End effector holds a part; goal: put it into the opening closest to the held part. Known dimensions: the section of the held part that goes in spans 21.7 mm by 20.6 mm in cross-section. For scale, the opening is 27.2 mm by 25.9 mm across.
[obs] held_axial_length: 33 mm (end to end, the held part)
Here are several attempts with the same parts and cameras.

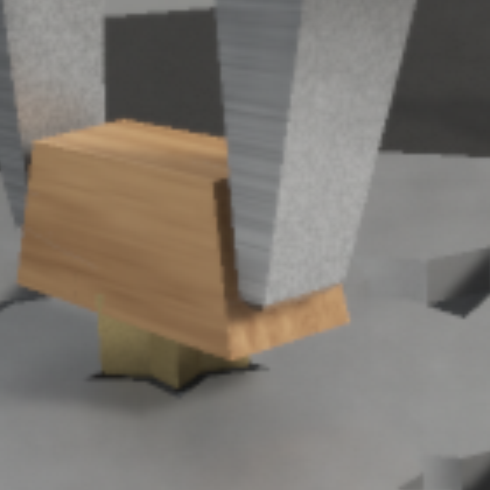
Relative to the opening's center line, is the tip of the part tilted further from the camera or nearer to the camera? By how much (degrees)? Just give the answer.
0°

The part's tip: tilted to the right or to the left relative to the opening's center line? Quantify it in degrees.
0°

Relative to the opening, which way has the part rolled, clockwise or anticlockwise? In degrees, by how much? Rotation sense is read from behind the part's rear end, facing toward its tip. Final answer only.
0°

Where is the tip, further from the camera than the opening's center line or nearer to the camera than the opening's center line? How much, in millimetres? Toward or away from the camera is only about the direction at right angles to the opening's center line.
0.0 mm

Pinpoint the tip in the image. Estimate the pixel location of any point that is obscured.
(174,362)

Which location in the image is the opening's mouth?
(174,363)

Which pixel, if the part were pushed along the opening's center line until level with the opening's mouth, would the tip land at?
(174,363)

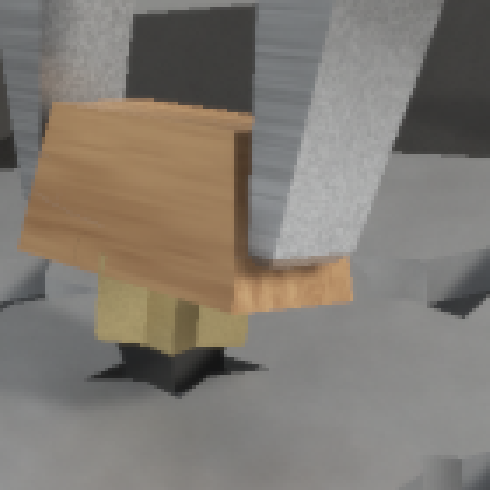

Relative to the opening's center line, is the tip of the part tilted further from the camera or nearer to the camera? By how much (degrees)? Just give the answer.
Nearer, 6°

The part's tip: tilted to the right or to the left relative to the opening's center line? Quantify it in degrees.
Left, 7°

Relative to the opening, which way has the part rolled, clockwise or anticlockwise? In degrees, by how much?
0°

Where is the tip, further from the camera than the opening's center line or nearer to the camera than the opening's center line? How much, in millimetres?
Nearer, 2.5 mm

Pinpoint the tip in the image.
(169,338)

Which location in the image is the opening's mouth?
(174,363)

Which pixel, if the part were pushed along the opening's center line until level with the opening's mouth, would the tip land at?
(170,369)

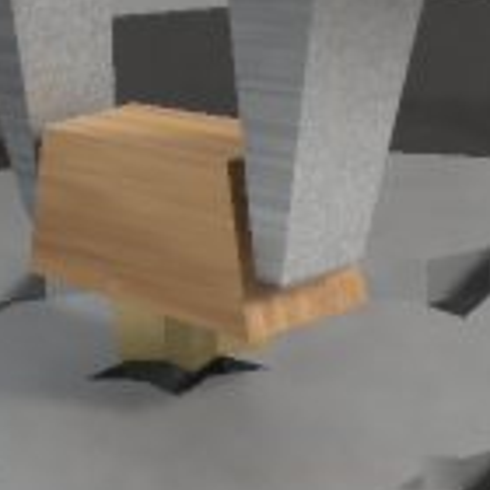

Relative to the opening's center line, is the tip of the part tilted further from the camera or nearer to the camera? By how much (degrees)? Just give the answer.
0°

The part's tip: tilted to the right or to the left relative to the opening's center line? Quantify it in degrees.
Right, 1°

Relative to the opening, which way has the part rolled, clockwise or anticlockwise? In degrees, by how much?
0°

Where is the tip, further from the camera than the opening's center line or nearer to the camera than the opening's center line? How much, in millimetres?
Nearer, 1.0 mm

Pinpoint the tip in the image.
(190,347)

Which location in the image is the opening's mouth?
(174,363)

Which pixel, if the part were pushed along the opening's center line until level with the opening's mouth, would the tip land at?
(191,365)

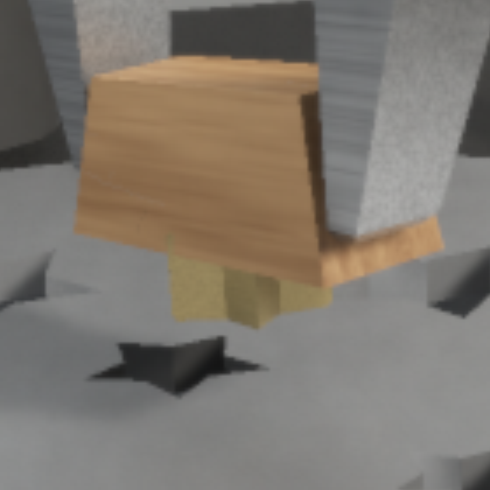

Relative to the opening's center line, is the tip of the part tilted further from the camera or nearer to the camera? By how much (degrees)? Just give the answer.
Nearer, 1°

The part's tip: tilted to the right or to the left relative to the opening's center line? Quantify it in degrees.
Right, 2°

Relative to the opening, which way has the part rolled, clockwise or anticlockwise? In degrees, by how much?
Anticlockwise, 2°

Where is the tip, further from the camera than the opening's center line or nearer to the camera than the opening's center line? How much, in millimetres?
Nearer, 9.9 mm

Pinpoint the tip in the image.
(249,307)

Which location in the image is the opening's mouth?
(174,363)

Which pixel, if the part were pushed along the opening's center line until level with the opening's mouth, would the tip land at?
(251,384)

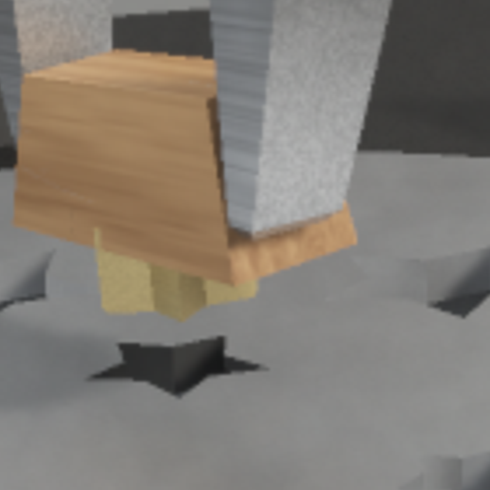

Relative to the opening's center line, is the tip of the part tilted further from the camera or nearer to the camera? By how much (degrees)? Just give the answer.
0°

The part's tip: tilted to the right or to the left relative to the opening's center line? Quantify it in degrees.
Right, 3°

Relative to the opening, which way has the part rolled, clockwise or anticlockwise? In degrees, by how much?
0°

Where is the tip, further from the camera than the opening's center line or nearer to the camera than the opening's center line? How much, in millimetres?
Nearer, 5.4 mm

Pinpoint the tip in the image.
(178,298)

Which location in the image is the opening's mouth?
(174,363)

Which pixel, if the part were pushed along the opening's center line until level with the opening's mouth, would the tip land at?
(182,376)

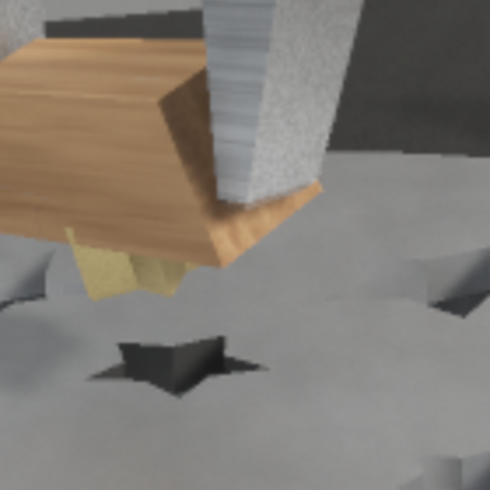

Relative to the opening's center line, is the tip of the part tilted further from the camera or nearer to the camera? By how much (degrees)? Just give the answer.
Further, 10°

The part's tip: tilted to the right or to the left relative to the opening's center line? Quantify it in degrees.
Right, 13°

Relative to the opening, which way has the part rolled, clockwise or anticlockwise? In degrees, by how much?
Anticlockwise, 7°

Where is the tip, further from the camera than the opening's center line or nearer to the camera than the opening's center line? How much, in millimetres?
Further, 2.6 mm

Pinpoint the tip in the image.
(157,267)

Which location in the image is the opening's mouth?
(174,363)

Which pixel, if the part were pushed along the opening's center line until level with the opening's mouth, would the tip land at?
(161,358)

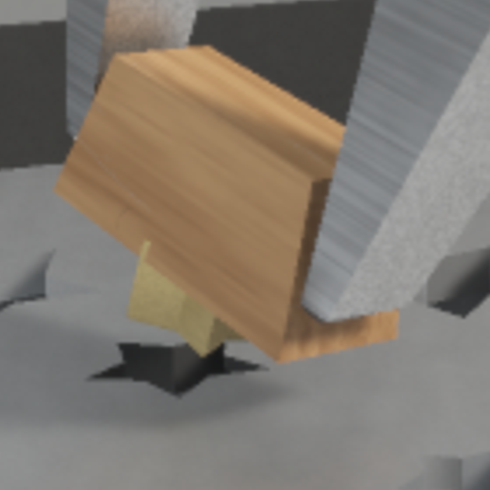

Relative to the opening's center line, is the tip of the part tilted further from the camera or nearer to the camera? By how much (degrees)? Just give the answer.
Further, 10°

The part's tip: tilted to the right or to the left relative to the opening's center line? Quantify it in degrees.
Left, 15°

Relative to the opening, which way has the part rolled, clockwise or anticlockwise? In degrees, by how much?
0°

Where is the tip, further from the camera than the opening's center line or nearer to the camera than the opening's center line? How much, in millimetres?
Nearer, 6.1 mm

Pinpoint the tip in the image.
(199,319)

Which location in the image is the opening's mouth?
(174,363)

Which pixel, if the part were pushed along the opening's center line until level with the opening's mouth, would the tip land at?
(201,377)
